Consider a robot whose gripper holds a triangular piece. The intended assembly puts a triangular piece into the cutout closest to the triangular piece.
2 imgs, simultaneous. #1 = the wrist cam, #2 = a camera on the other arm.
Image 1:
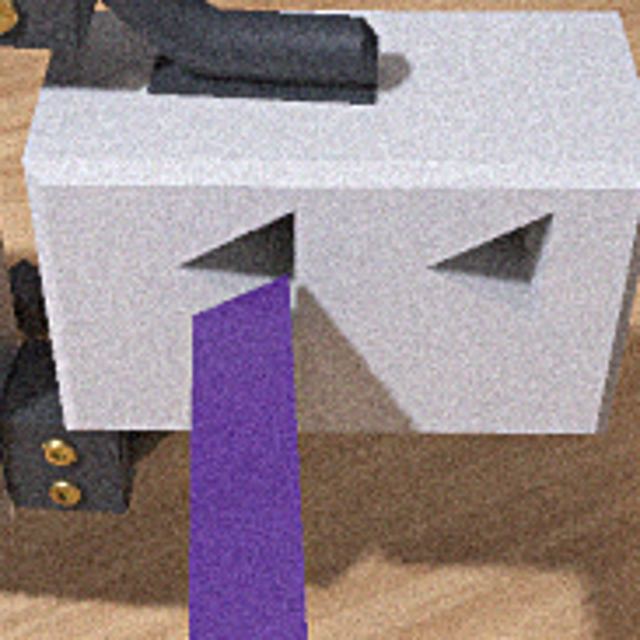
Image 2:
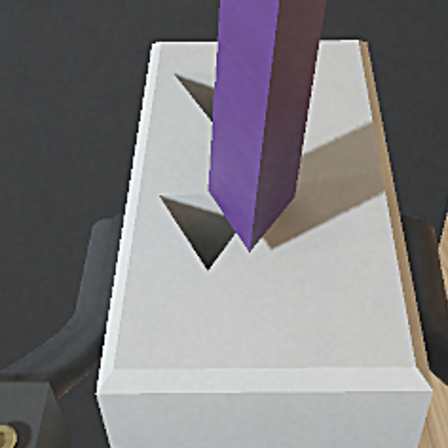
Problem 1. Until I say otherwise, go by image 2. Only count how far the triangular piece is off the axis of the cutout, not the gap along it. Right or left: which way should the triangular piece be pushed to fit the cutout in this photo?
It should be pushed to the left.
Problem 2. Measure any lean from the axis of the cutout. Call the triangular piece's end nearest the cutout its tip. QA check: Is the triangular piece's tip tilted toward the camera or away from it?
The tip is tilted 3° toward the camera.
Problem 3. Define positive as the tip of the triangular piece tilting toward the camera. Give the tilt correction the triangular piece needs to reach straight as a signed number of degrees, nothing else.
-3
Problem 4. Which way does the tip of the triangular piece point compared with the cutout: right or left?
Left
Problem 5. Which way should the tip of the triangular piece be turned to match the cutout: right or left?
Right
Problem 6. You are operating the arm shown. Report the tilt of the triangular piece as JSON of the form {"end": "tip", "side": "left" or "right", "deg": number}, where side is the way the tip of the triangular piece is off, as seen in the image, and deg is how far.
{"end": "tip", "side": "left", "deg": 5}
